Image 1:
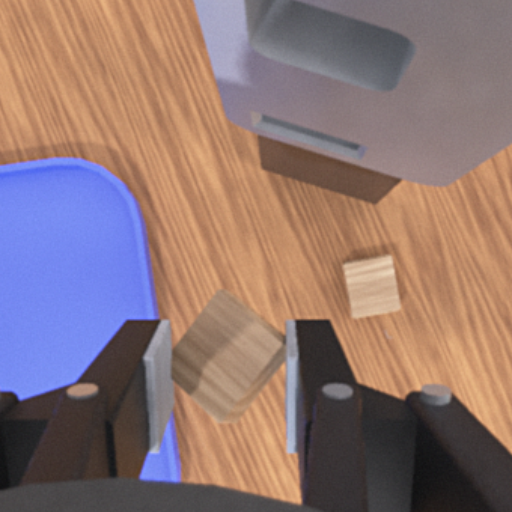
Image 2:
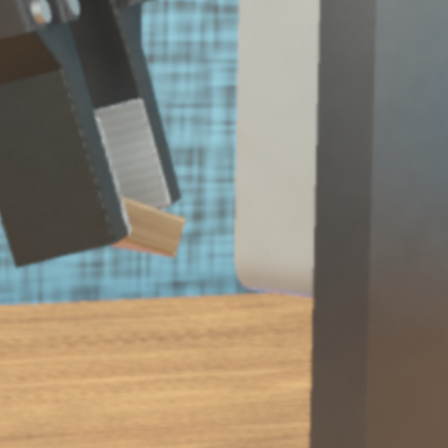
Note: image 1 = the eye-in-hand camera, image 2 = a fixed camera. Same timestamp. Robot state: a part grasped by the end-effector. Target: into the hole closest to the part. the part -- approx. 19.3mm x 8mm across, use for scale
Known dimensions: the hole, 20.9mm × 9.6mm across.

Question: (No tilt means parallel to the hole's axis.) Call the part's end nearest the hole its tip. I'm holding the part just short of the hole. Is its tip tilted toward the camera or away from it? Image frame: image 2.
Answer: Toward the camera.
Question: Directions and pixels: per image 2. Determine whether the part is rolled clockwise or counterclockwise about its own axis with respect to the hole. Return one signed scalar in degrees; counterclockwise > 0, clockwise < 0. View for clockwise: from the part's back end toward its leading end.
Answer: 23
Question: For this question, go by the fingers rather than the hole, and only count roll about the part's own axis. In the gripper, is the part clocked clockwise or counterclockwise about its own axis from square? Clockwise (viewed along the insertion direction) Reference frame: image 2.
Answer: counterclockwise
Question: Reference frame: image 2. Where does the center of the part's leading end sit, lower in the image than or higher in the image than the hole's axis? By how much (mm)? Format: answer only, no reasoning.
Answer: lower, 8.5 mm
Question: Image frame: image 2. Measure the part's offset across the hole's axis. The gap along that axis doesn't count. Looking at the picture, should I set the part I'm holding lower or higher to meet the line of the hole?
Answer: higher
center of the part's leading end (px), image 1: (259, 315)
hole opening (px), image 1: (308, 136)
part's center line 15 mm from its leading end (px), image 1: (217, 370)
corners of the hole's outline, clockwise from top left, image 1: (257, 114), (361, 146), (355, 157), (258, 127)
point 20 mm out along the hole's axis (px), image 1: (278, 232)
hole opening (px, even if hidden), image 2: (321, 201)
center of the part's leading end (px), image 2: (145, 225)
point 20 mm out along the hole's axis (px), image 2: (227, 190)
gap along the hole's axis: 37.5 mm
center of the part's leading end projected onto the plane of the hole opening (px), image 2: (317, 247)
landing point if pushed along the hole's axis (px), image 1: (310, 147)
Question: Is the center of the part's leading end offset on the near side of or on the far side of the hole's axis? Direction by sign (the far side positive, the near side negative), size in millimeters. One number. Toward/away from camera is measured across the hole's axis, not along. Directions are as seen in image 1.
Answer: 8.4
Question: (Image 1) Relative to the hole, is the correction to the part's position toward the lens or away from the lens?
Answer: Toward the lens
